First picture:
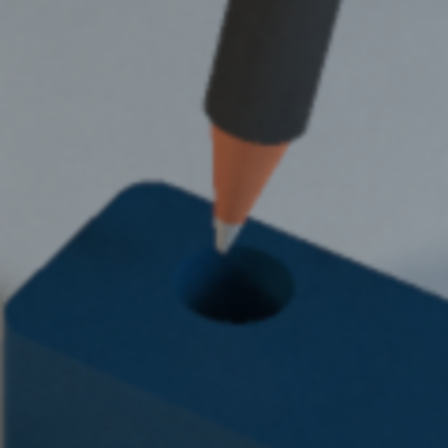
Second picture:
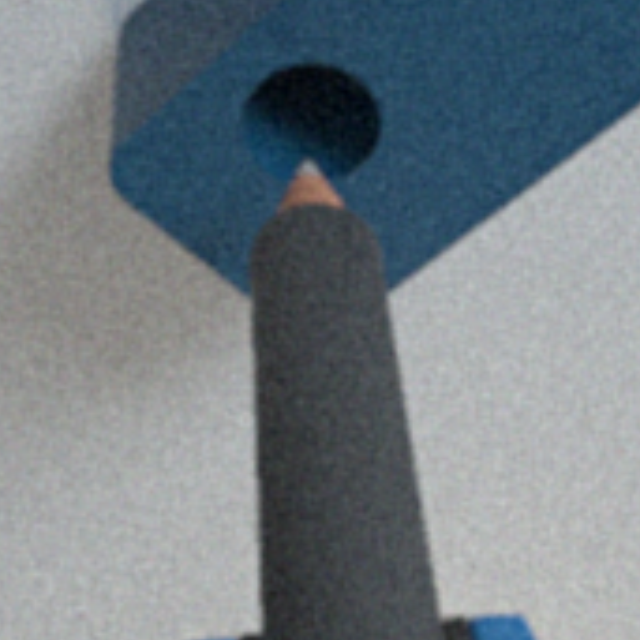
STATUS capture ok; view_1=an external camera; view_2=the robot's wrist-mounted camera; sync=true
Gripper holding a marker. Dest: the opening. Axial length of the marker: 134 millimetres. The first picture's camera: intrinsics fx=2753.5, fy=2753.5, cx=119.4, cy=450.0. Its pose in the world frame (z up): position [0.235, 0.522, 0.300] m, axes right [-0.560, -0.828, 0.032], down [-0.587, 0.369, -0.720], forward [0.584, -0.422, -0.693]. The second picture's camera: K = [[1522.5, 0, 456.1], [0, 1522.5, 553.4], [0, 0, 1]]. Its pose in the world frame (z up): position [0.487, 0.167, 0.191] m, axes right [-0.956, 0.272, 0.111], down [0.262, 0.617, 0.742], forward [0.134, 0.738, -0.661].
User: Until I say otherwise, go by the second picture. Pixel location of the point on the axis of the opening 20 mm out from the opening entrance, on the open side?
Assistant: (318, 204)
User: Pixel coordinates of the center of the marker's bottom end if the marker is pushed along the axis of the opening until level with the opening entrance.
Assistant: (304, 139)
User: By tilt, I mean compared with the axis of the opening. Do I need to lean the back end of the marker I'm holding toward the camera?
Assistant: No.
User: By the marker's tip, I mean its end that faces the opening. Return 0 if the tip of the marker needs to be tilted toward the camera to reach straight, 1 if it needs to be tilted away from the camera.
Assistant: 0
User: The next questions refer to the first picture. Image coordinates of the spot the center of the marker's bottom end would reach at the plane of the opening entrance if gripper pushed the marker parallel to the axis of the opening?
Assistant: (219, 281)
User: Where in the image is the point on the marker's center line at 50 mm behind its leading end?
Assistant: (283, 5)
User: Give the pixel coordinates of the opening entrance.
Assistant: (234, 283)
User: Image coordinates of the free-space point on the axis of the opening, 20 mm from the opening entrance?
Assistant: (241, 194)
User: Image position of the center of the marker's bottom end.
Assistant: (221, 248)
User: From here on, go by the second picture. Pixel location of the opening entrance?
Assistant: (311, 126)
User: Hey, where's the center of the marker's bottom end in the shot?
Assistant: (306, 168)
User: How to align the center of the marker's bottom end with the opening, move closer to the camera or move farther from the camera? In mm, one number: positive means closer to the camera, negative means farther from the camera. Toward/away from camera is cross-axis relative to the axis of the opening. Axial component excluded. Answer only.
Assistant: 2
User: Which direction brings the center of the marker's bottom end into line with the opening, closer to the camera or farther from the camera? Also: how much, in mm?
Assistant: Closer, 2 mm
